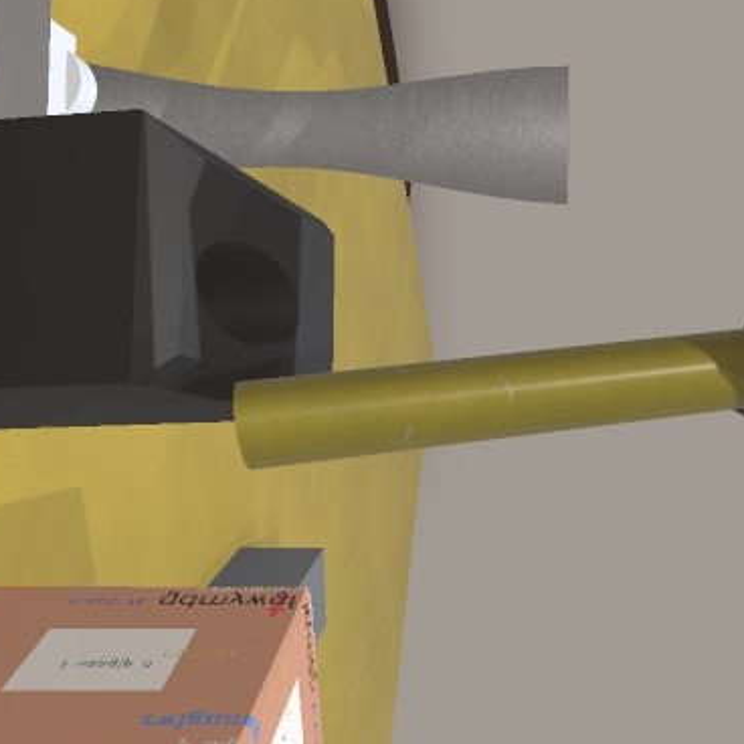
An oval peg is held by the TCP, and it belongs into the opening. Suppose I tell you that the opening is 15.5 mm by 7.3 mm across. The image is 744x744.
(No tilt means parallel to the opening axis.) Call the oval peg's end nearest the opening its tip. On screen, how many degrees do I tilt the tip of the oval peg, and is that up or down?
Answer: 3.6°, up
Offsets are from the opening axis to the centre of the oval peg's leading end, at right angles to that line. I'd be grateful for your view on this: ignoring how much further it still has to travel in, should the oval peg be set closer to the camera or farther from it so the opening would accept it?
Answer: farther
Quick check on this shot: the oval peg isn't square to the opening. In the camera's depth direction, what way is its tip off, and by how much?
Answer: Toward the camera, 22.4°
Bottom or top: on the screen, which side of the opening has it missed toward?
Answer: bottom
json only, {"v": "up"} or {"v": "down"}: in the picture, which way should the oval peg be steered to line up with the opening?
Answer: {"v": "up"}
